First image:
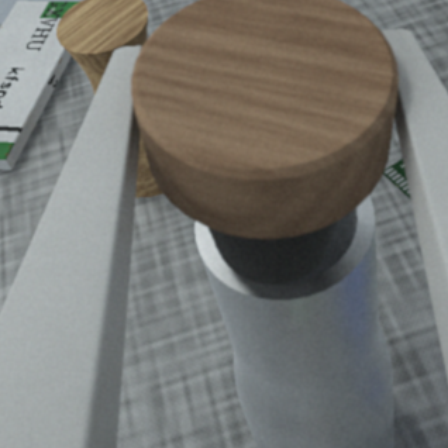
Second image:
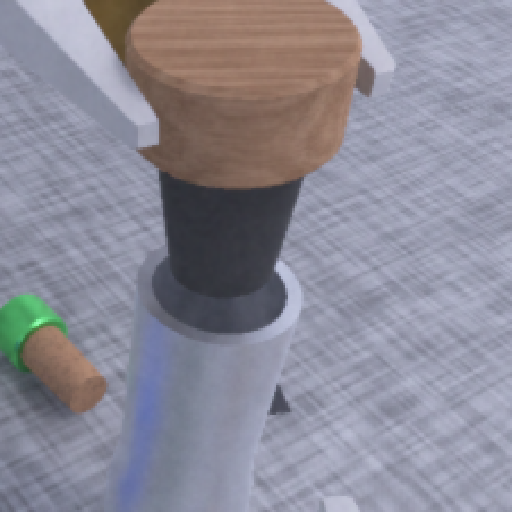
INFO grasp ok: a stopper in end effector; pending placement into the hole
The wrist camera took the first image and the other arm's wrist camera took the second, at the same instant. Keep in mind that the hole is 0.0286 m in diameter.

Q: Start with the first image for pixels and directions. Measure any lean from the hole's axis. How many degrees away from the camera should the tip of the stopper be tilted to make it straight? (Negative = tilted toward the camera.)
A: -2.6°
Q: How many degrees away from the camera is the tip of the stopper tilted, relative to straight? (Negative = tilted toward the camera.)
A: 2.6°
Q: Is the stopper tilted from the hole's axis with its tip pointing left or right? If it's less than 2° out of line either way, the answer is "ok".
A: left
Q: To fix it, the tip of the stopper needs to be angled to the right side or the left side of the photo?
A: It needs to be angled to the right side.
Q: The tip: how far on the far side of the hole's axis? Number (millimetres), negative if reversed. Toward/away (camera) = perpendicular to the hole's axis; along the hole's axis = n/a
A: -4.1
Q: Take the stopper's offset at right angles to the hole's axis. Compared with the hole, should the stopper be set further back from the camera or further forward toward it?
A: Further back
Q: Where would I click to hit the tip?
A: (272, 230)
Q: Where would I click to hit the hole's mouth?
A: (283, 217)
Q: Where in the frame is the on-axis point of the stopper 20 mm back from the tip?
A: (268, 166)
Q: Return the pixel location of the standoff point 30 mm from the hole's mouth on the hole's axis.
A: (263, 114)
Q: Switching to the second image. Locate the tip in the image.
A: (221, 263)
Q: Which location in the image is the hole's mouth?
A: (219, 287)
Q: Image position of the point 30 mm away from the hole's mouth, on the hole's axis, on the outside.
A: (248, 148)
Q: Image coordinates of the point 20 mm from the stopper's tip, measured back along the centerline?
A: (230, 173)
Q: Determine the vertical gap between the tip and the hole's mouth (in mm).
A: 2.4
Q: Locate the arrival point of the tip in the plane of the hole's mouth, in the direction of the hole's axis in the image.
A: (220, 273)
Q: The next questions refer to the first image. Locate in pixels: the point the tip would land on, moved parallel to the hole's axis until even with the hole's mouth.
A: (274, 237)
